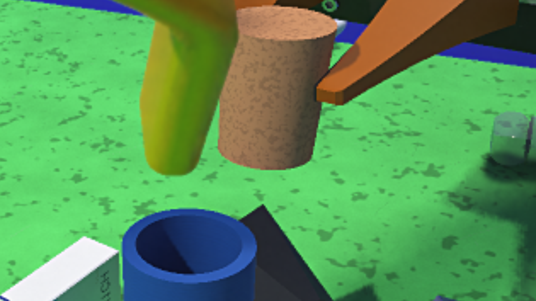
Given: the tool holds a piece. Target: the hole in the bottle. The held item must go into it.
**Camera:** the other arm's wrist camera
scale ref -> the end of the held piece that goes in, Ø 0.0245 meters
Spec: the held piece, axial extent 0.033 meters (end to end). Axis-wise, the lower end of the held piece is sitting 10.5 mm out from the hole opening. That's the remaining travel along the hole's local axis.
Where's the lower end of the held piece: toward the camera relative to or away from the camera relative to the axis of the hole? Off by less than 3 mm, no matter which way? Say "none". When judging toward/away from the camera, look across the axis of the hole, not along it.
Away
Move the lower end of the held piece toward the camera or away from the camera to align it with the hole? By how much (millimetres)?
Toward, 27.8 mm
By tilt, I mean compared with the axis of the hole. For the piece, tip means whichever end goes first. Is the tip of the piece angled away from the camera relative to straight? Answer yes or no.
no
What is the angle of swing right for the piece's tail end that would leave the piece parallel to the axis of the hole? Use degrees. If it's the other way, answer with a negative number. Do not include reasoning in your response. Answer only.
-3.0
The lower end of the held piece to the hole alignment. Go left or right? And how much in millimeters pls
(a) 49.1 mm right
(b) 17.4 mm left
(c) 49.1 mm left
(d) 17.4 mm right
b
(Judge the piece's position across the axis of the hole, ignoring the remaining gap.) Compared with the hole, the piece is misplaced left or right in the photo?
Right
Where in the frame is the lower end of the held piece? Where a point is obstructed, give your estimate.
[264, 149]
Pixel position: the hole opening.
[188, 243]
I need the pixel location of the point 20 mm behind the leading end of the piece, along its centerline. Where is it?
[273, 74]
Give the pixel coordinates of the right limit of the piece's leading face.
[312, 153]
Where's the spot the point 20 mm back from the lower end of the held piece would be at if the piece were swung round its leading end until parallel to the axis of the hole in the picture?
[268, 76]
